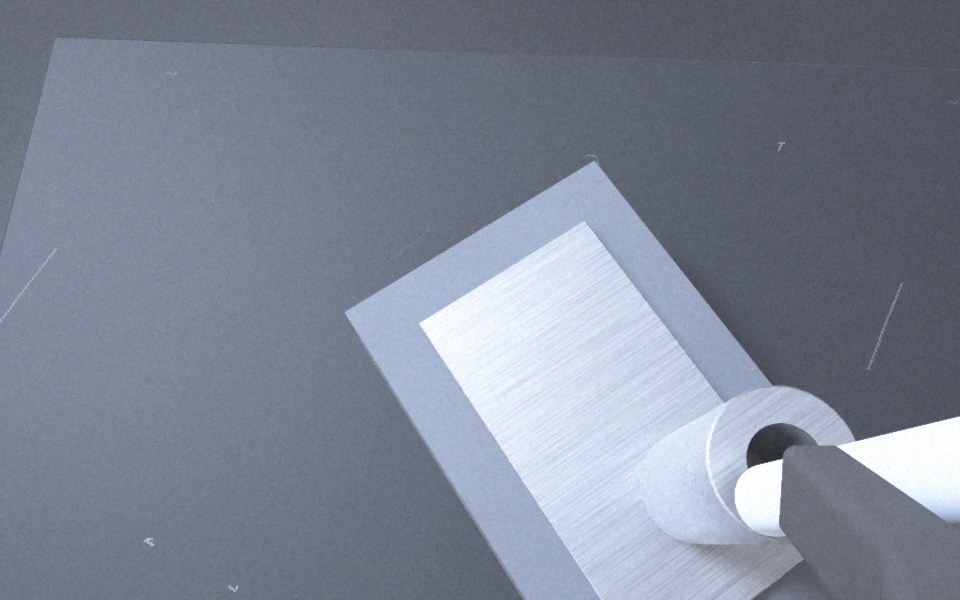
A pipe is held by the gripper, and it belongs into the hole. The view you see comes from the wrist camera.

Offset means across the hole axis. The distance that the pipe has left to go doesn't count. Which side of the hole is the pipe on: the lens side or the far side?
the lens side

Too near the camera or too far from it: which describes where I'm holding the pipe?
Too near the camera.

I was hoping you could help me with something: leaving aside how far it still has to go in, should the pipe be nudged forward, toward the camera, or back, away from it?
back

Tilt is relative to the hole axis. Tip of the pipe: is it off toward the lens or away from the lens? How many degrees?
Toward the lens, 3°

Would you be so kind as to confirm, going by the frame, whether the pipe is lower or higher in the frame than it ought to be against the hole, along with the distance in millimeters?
Lower, 5.4 mm

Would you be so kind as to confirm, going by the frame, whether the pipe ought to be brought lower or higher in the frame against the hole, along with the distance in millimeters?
Higher, 5.4 mm
